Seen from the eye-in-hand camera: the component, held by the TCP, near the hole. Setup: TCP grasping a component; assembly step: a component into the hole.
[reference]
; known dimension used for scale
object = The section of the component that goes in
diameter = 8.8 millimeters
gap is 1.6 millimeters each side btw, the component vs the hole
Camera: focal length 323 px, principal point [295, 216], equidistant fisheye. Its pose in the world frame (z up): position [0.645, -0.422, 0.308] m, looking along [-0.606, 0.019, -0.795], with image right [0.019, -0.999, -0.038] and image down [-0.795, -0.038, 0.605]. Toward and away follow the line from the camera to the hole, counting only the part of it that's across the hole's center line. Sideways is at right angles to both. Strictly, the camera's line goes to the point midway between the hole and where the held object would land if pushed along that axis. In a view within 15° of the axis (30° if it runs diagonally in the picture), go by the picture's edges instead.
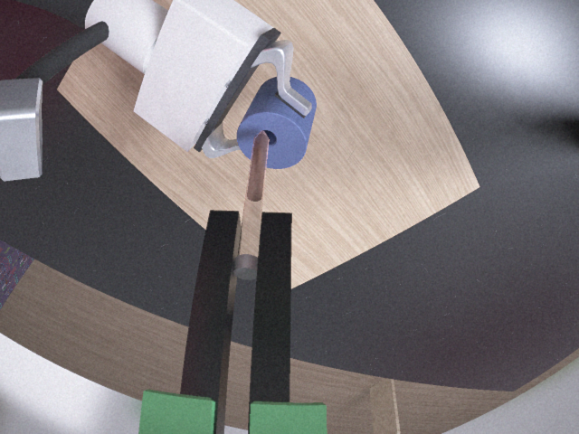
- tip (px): [262, 131]
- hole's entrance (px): [266, 138]
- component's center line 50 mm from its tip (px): [254, 193]
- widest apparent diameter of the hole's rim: 19 px
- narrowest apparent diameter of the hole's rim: 15 px
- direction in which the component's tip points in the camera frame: [0.00, -0.79, 0.62]
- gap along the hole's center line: 2 mm
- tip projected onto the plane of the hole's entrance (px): [263, 129]
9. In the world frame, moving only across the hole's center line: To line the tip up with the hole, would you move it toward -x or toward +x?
-x
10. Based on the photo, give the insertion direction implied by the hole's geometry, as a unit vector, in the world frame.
[0.24, -0.13, -0.96]
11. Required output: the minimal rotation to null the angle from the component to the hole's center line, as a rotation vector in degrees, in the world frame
[-9, 0, -2]
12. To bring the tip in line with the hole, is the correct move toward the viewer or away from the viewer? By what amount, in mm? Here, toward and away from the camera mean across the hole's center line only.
away, 6 mm
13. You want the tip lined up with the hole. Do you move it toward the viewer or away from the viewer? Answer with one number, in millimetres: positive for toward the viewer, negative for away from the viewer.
-6
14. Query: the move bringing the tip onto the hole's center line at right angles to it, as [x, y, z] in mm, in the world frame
[-6.3, -1.5, -1.4]
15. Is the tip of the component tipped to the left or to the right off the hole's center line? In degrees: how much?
left, 9.2 degrees
